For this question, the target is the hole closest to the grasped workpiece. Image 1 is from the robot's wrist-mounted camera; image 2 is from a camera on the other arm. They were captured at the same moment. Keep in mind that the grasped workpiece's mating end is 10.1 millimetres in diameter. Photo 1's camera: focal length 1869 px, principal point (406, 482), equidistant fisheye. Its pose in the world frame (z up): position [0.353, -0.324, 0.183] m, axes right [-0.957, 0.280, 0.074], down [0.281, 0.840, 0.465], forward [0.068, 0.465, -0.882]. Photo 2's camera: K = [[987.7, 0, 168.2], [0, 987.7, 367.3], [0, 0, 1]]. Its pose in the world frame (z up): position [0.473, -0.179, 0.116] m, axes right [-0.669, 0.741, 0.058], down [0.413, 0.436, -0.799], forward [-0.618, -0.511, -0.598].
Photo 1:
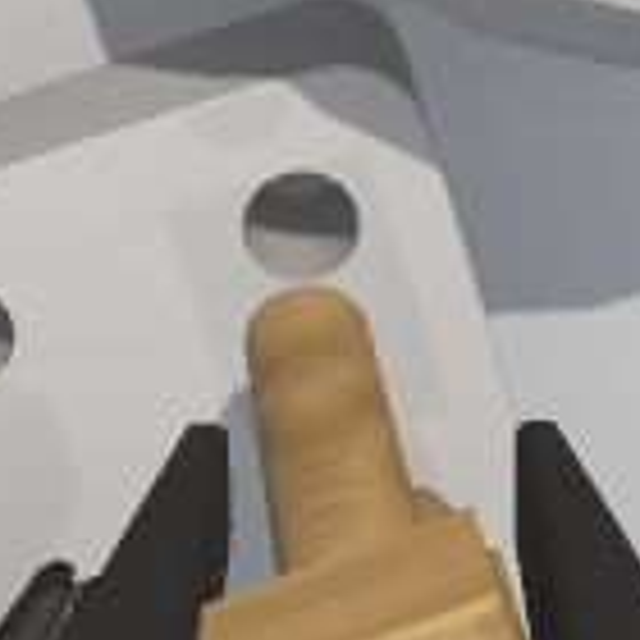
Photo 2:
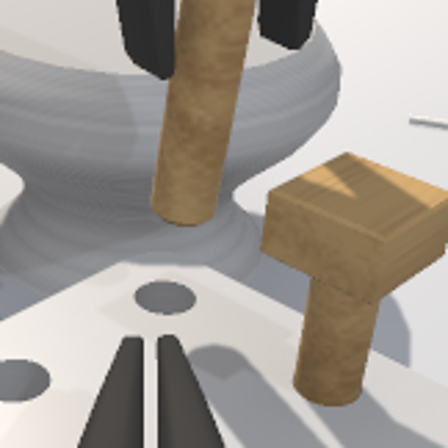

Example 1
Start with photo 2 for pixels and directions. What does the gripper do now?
Swing the grasped workpiece's tail end 5 deg left, pivoting on its tip. Shift the grasped workpiece 1.6 mm left and 2.6 mm farther from the camera. Then slide it straight in.
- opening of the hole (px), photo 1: (301, 226)
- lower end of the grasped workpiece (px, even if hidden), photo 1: (305, 333)
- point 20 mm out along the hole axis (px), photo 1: (306, 313)
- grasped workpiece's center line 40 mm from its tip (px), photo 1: (364, 619)
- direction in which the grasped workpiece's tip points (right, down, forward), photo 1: [-0.14, -0.51, 0.85]
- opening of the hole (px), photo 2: (165, 297)
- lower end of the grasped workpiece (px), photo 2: (181, 215)
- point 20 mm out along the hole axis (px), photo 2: (172, 188)
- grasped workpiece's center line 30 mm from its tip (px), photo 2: (214, 21)
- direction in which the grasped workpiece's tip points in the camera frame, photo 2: [-0.14, 0.78, 0.61]
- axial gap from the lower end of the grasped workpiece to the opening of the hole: 16.9 mm
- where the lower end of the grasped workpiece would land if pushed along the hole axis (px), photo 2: (174, 306)
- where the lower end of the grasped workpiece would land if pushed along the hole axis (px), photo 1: (301, 259)
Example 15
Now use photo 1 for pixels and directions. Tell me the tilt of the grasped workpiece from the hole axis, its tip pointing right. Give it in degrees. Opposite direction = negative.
-4
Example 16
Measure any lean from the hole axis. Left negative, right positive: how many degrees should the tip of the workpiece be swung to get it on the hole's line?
4°
